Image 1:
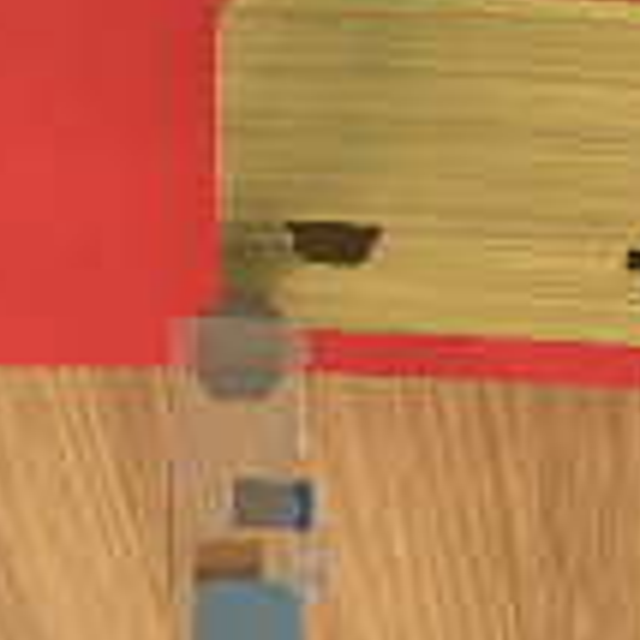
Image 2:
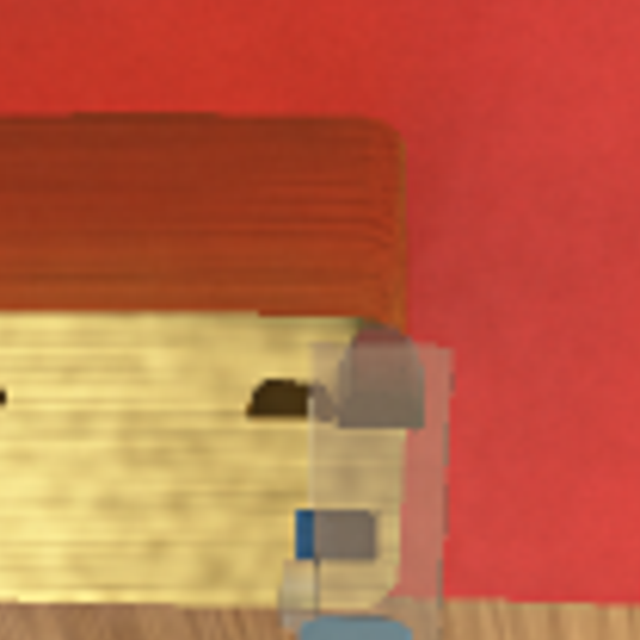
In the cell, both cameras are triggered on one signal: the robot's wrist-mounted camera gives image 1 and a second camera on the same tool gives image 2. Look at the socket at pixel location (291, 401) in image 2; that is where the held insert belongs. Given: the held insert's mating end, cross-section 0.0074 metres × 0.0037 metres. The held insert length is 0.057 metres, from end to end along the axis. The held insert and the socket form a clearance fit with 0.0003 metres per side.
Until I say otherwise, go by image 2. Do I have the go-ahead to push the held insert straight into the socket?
Not yet. Shift the held insert 7.5 mm left and 7.4 mm to the far side. Then guide it straight in.
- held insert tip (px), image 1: x=241, y=311
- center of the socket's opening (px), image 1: x=333, y=244
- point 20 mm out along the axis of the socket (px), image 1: x=336, y=385
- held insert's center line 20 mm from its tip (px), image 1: x=234, y=455
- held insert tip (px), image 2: x=380, y=337
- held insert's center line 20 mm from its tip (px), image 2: x=379, y=486
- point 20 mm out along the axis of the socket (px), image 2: x=279, y=553
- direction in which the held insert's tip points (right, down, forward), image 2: [0.02, -0.75, 0.66]
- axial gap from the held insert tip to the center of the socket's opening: 0.2 mm
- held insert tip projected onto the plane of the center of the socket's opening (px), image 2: x=380, y=335
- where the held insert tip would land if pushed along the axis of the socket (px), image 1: x=241, y=310
